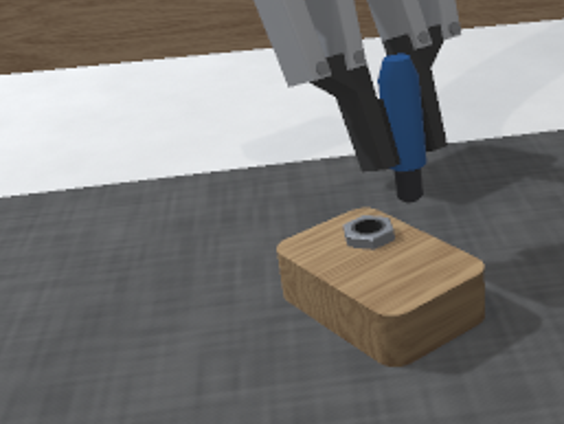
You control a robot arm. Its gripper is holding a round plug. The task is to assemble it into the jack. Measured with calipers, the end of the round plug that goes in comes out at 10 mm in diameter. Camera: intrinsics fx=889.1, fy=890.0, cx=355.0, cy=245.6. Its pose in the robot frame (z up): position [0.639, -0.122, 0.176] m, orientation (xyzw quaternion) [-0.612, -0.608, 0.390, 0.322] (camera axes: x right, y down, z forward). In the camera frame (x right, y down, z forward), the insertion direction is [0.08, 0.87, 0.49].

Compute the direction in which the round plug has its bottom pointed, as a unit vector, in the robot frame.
[0.06, 0.04, -1.00]
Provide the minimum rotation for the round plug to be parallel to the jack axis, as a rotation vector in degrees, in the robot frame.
[-2, 4, 0]
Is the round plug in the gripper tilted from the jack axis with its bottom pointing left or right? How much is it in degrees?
2.1° right
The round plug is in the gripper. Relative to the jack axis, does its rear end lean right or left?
left
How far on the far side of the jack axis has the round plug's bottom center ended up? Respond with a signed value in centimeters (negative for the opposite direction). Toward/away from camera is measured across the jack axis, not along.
1.31
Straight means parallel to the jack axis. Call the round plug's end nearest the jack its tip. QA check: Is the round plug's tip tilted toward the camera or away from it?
The tip is tilted 3.7° toward the camera.
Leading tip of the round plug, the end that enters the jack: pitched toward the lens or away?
Toward the lens
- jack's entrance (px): [368, 226]
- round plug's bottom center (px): [410, 199]
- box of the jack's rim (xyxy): [353, 219, 382, 233]
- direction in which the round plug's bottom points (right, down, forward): [0.12, 0.89, 0.43]
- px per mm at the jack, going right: 2.8
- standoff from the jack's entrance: 0.32 cm
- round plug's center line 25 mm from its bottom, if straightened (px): [406, 136]
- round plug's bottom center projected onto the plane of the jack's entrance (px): [411, 206]
